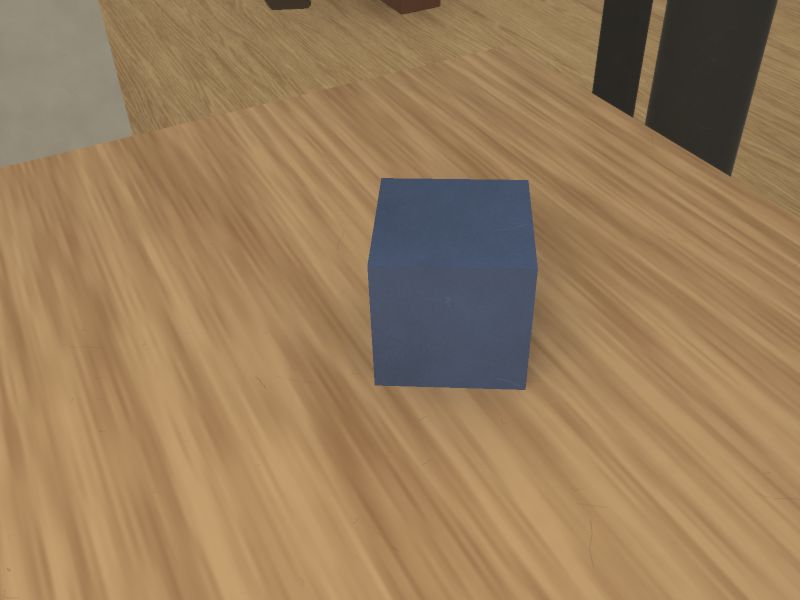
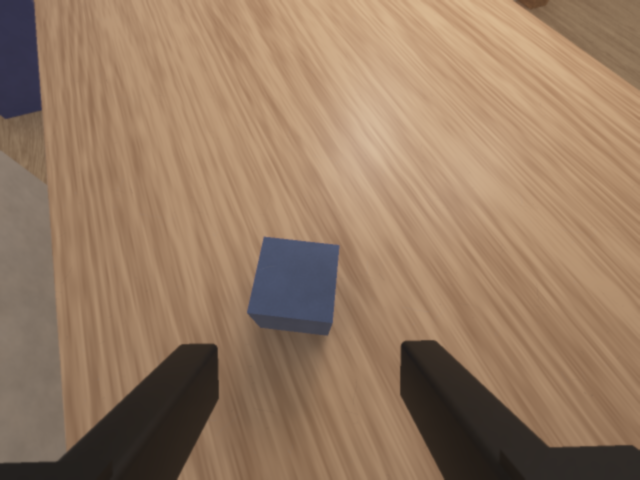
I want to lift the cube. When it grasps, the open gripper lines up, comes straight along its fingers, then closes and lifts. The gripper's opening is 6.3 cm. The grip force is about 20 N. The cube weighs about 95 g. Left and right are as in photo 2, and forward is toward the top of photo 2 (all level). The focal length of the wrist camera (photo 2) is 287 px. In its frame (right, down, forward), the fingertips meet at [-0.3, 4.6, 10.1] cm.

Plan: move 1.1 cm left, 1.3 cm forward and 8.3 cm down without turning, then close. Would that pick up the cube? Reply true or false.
false

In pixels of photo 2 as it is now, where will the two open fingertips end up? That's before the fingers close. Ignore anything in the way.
[243, 353] and [343, 351]

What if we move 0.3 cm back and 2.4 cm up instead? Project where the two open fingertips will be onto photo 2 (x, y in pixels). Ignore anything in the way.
[192, 381] and [424, 376]

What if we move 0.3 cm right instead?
[229, 372] and [408, 368]

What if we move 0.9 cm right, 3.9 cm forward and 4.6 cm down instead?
[270, 297] and [383, 296]

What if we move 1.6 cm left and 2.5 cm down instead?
[198, 374] and [346, 371]

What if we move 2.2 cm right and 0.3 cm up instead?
[282, 371] and [464, 368]

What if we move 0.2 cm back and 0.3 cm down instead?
[220, 378] and [397, 375]

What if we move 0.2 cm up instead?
[218, 371] and [400, 368]

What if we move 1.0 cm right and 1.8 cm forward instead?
[254, 318] and [419, 316]
